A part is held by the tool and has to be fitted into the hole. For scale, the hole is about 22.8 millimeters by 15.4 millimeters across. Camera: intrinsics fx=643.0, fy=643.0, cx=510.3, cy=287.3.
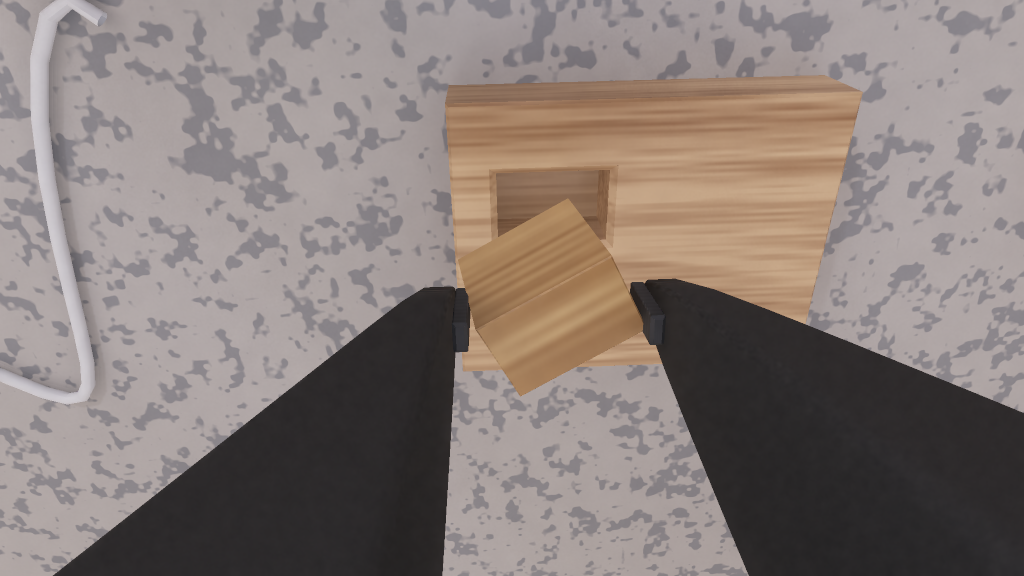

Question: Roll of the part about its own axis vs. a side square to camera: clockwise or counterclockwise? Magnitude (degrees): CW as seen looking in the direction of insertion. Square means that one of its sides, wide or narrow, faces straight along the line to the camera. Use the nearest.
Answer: 3 degrees counterclockwise
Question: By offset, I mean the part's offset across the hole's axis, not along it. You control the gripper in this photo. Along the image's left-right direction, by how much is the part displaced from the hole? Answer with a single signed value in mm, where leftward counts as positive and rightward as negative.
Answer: +6 mm
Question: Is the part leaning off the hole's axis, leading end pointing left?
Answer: yes
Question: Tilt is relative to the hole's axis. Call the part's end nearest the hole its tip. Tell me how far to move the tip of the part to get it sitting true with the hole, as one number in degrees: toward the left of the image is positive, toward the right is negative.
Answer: -8°
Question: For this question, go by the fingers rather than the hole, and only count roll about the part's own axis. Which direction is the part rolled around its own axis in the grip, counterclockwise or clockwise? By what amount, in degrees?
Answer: 26 degrees counterclockwise
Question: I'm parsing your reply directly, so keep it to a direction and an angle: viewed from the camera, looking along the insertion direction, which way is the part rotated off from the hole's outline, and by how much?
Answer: counterclockwise 26°
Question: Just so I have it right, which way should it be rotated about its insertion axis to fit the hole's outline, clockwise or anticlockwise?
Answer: Clockwise
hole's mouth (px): (553, 210)
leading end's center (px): (530, 260)
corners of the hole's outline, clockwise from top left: (496, 175), (611, 172), (606, 242), (498, 246)
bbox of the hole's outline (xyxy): [496, 172, 611, 246]
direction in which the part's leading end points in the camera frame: [-0.18, -0.46, 0.87]
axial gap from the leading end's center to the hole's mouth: 21 mm
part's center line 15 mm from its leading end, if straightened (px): (536, 304)
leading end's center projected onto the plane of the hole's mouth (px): (523, 214)
